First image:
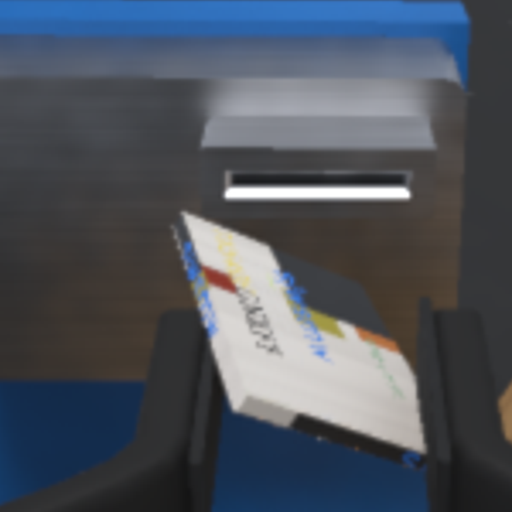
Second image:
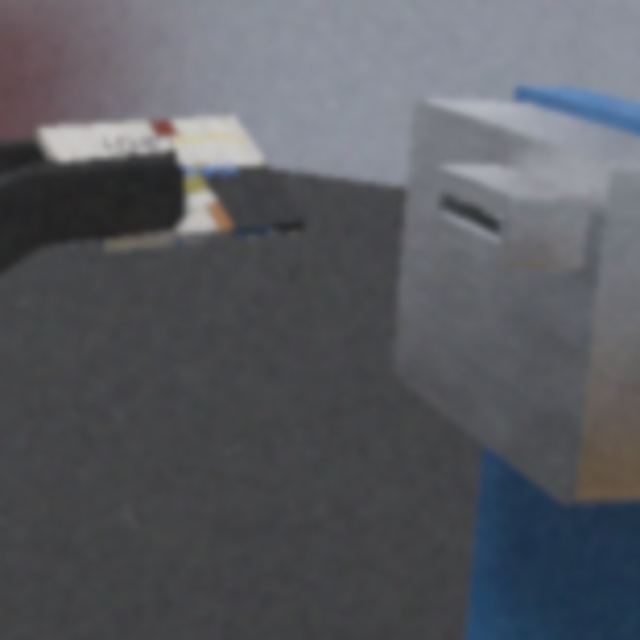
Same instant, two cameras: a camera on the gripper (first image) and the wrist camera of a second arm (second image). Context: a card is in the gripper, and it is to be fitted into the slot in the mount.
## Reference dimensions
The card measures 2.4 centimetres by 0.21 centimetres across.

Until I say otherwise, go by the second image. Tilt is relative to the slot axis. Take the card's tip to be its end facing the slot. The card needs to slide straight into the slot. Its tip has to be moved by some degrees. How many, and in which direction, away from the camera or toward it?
16 degrees, toward the camera.
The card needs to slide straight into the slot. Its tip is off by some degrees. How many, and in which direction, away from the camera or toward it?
16 degrees, away from the camera.
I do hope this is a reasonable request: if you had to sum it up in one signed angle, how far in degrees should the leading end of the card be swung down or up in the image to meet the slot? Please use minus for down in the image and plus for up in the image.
-5°
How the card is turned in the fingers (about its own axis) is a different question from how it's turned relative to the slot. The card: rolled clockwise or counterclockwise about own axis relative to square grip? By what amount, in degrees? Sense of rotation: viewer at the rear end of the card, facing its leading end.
clockwise, 32°
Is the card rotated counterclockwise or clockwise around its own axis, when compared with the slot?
clockwise
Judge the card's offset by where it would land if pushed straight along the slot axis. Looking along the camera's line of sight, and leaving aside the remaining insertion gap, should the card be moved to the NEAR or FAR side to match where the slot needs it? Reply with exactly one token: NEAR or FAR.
NEAR
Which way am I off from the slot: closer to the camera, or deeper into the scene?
Deeper into the scene.
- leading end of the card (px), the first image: (269, 255)
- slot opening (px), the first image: (317, 183)
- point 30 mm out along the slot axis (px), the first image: (316, 293)
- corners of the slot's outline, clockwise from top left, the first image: (229, 174), (405, 175), (405, 192), (230, 191)
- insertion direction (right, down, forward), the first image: [-0.03, -0.33, 0.95]
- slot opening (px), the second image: (468, 215)
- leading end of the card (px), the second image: (268, 172)
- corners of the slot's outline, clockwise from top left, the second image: (440, 193), (499, 220), (497, 237), (439, 210)
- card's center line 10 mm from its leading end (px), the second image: (209, 177)
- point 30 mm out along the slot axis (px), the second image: (275, 211)
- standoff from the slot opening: 30 mm
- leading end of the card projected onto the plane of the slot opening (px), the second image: (458, 177)
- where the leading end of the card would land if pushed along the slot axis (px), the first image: (279, 151)
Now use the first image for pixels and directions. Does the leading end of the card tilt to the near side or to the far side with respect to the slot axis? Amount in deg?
near side, 2°
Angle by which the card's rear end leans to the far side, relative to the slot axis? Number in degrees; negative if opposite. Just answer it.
2
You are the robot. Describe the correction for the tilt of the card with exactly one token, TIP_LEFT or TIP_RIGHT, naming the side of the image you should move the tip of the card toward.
TIP_RIGHT
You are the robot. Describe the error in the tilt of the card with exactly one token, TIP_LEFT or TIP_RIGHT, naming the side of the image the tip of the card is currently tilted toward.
TIP_LEFT
